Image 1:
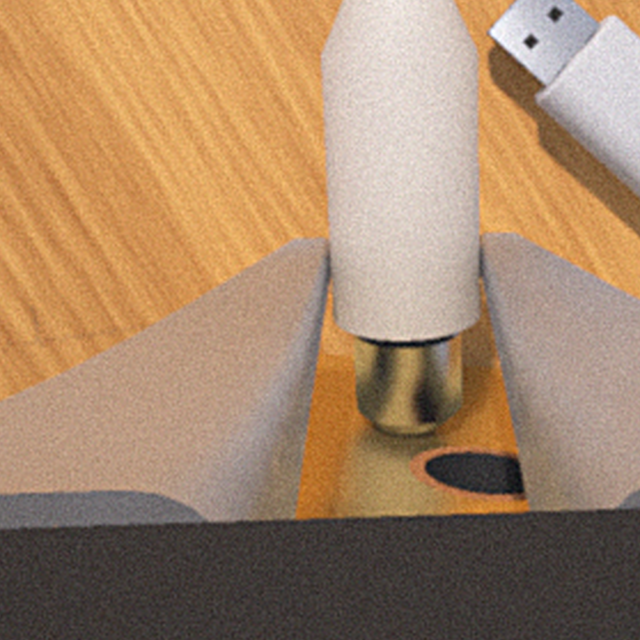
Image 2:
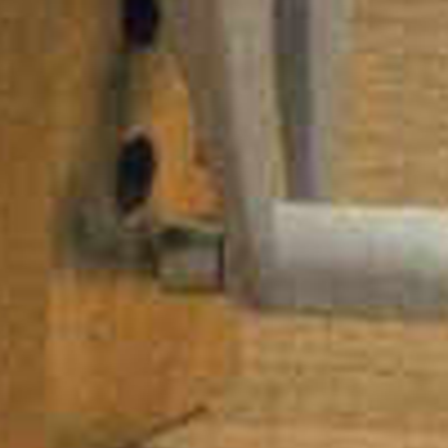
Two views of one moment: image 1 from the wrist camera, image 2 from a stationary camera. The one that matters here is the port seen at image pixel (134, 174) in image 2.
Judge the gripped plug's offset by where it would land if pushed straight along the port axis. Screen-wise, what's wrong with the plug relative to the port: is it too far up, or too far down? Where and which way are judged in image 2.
It's too far down on the screen.
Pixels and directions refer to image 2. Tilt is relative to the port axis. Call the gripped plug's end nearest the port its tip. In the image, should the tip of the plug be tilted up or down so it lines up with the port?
up
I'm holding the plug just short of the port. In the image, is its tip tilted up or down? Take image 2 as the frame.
Down
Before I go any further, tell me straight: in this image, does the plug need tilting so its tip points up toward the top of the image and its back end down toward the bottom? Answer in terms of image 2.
Yes
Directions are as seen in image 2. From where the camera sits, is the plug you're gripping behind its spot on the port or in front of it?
Behind
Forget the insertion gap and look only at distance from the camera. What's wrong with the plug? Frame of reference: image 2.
Too far from the camera.
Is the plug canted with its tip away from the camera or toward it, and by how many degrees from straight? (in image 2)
Tip toward the camera, 4°
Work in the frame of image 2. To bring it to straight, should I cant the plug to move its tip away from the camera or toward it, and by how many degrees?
Tip away from the camera, 4°
